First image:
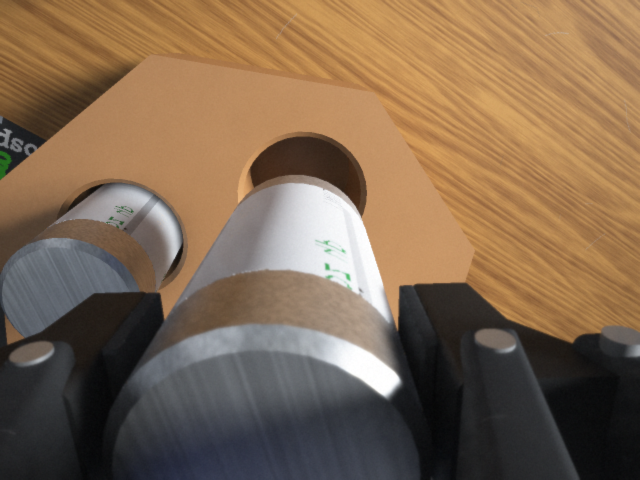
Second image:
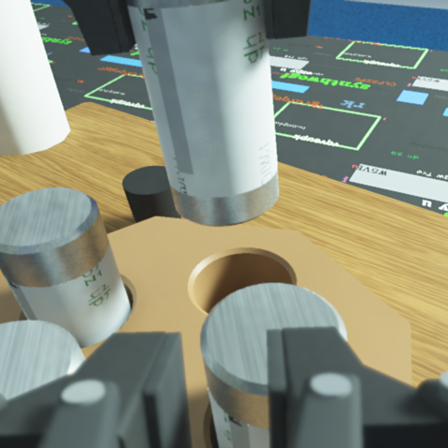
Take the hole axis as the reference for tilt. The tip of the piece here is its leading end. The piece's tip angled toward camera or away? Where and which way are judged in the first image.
away
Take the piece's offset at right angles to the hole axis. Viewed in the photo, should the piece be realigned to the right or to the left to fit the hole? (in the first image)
Right
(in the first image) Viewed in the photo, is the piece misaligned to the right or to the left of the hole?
Left
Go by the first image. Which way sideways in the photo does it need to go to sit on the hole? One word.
right
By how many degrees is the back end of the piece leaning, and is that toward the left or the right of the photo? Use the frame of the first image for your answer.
3°, toward the left.
